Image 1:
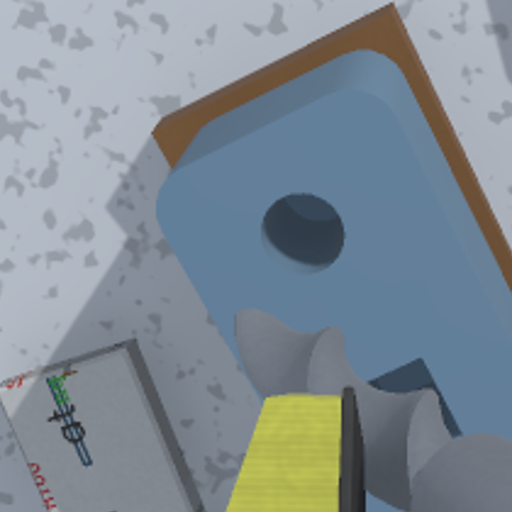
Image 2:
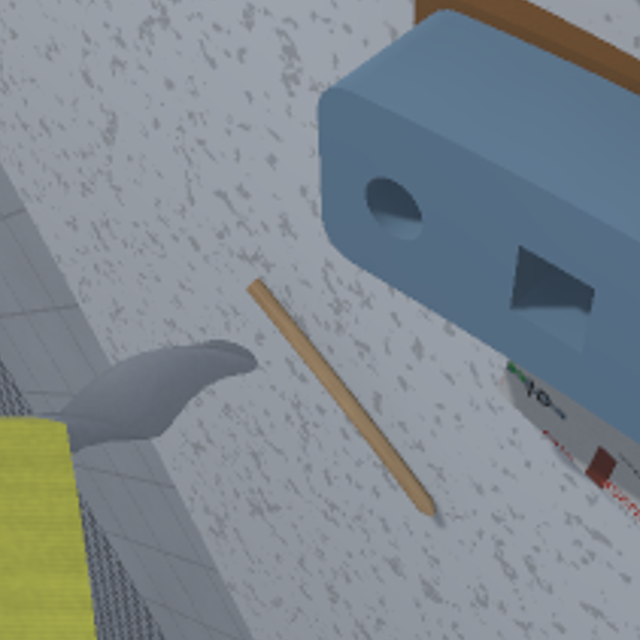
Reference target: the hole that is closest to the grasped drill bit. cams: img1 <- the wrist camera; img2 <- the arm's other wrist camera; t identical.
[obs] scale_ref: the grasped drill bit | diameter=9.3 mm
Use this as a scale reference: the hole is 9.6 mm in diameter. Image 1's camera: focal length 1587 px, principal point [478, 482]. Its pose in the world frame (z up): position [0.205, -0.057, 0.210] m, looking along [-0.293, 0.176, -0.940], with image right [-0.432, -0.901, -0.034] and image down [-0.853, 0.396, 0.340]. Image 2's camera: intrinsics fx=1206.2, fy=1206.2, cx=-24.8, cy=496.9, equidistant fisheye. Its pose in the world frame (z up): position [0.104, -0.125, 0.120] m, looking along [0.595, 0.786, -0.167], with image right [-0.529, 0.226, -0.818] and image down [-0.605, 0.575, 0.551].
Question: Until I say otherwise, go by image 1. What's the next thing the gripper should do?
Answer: Swing the grasped drill bit's tail end 19 degrees to the left and 14 degrees further from the camera, pivoting on its leading end. Shift the grasped drill bit 0.8 mm nearer to the camera. Then push it straight in.
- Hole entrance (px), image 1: [302, 234]
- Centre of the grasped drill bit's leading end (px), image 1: [272, 341]
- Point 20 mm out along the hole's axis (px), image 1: [285, 289]
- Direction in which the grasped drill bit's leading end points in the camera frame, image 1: [-0.39, -0.29, 0.88]
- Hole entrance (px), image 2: [393, 209]
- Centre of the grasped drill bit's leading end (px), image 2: [226, 357]
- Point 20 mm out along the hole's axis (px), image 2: [294, 291]
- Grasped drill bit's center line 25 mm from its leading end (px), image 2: [79, 428]
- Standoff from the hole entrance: 33.2 mm
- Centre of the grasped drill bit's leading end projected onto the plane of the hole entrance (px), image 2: [398, 213]
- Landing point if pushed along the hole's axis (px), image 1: [303, 242]

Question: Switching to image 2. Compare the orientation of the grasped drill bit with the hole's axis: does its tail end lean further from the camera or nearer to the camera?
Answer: Nearer

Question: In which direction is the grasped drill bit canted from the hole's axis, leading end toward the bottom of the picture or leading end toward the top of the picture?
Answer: Down
